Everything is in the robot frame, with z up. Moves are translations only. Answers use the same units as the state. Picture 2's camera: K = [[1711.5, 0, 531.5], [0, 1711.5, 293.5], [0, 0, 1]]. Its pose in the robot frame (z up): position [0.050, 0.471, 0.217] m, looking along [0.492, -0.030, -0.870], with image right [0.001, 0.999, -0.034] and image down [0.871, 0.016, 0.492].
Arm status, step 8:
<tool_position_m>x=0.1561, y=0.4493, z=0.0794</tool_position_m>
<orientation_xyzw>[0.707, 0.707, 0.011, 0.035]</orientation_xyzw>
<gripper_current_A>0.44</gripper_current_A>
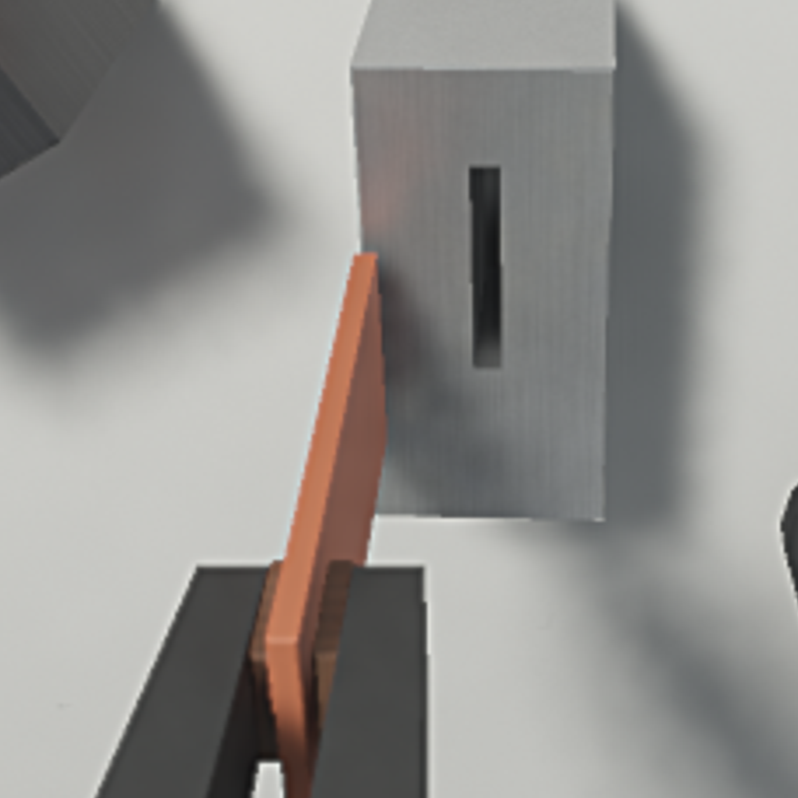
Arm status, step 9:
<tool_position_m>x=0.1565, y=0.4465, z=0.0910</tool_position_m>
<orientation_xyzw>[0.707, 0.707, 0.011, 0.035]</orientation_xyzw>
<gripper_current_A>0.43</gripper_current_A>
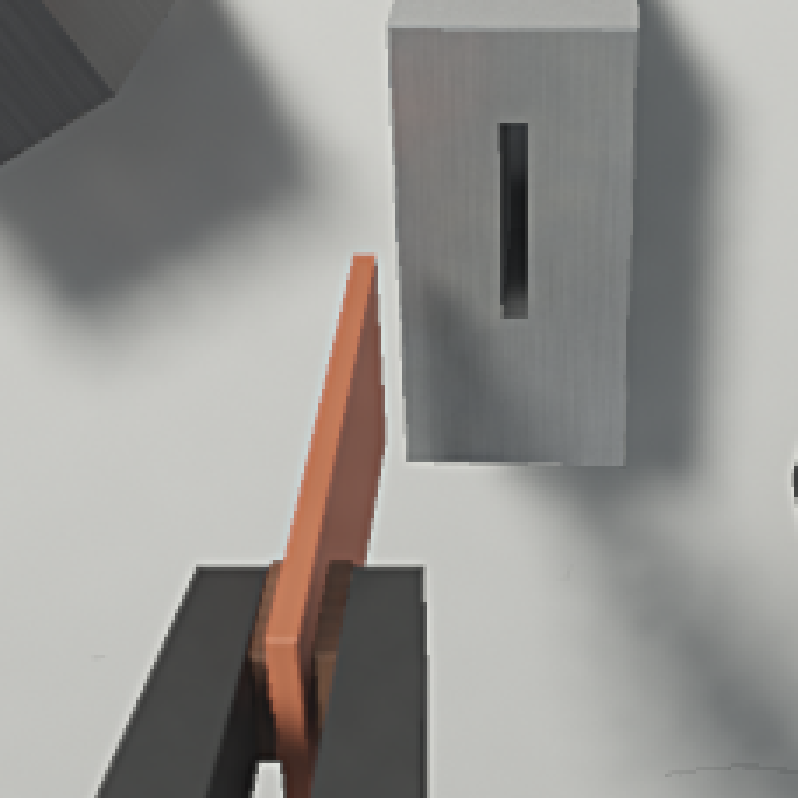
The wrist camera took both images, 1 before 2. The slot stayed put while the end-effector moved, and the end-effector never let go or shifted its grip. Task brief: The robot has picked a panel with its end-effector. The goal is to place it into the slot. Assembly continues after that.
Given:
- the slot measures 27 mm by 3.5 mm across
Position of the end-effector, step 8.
x=0.1561, y=0.4493, z=0.0794
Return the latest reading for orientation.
[0.707, 0.707, 0.011, 0.035]
